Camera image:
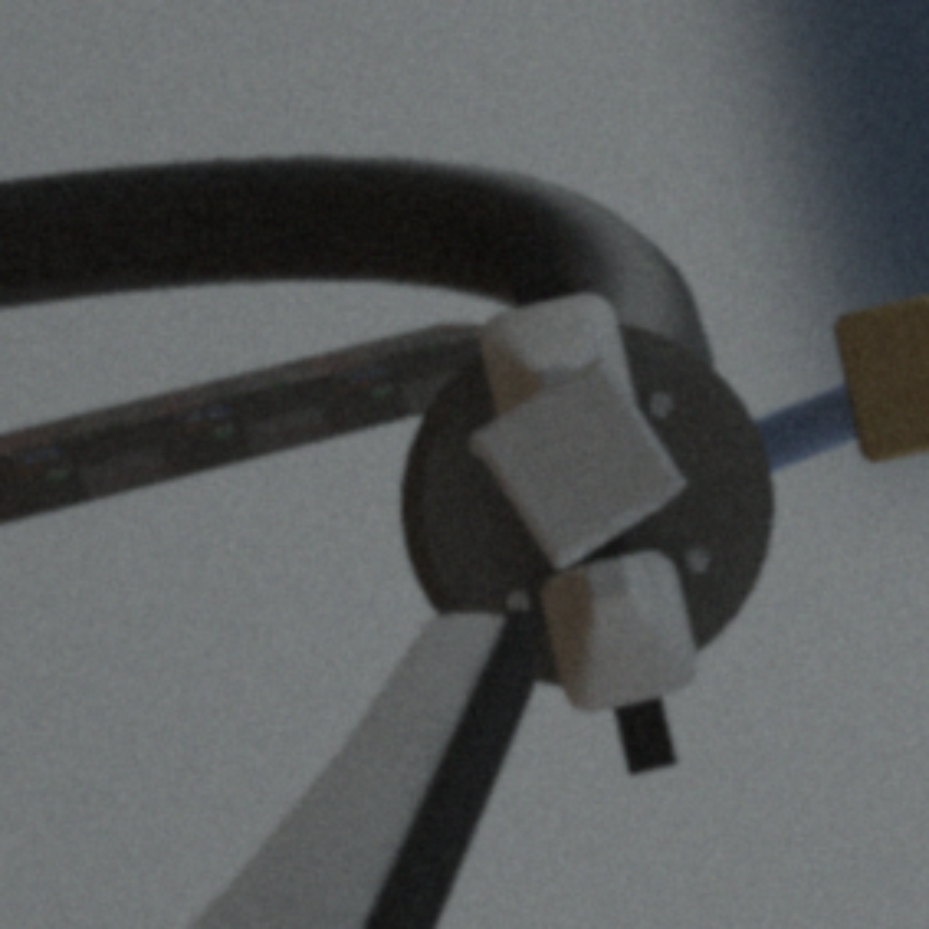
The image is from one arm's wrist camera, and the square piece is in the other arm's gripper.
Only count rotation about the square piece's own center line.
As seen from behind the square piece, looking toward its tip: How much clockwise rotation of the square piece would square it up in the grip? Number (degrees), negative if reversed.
-19.6
